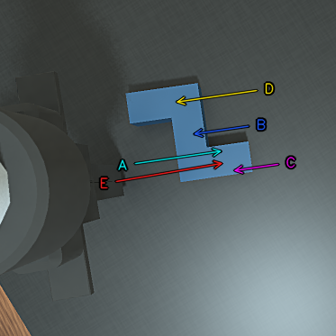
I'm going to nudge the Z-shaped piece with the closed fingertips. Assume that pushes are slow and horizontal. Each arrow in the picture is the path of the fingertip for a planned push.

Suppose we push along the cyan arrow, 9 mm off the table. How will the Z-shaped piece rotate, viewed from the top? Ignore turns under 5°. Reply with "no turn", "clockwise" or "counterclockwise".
counterclockwise
